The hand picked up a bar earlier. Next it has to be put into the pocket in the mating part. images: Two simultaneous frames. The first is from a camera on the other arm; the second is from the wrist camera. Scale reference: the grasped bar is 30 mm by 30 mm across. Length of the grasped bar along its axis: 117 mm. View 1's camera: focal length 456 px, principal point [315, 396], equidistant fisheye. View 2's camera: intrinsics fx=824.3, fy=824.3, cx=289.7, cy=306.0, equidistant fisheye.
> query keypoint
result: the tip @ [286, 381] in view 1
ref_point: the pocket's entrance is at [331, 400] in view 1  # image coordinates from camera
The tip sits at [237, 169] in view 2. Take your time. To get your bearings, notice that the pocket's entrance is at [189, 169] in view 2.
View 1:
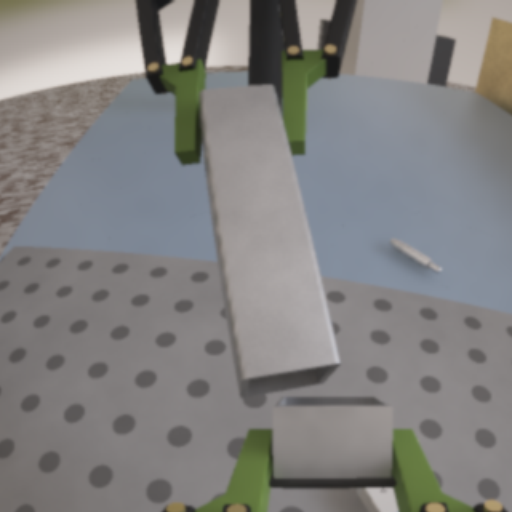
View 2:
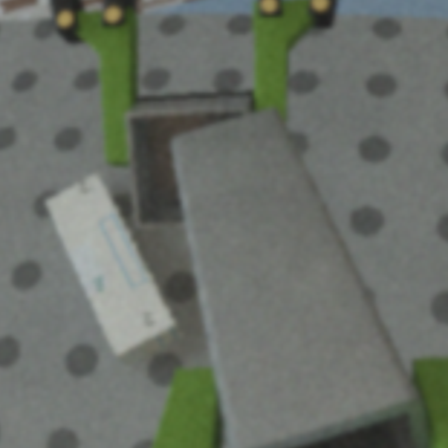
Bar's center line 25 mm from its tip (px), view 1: [272, 309]
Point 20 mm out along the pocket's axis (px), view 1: [331, 338]
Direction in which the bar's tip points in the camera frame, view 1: [0.20, 0.97, -0.14]
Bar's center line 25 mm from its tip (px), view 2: [251, 212]
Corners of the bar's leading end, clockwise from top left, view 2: [169, 137], [277, 105], [301, 200], [199, 230]
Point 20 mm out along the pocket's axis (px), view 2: [179, 186]
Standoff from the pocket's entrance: 0.0061 m
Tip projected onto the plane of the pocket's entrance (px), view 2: [239, 164]
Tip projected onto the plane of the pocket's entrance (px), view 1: [286, 400]
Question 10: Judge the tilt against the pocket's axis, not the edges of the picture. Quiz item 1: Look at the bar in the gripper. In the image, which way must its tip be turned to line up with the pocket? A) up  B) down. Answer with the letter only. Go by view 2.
B
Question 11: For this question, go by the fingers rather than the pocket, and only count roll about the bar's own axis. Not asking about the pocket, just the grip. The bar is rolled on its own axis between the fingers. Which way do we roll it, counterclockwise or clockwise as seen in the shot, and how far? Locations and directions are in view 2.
Clockwise, 10.7°
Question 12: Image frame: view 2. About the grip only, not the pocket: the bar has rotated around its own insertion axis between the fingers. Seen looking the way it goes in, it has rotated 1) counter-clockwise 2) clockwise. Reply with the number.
1
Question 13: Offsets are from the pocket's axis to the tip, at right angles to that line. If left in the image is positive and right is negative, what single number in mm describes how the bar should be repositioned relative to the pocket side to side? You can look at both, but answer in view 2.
+14.1 mm
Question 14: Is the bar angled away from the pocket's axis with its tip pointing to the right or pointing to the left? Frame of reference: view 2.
Left
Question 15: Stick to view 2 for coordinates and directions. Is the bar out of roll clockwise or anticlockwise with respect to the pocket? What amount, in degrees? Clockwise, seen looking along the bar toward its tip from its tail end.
11.6 degrees anticlockwise
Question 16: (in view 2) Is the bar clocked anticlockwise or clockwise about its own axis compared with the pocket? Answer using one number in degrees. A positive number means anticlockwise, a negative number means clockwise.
11.6
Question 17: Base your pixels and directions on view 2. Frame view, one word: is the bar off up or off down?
up
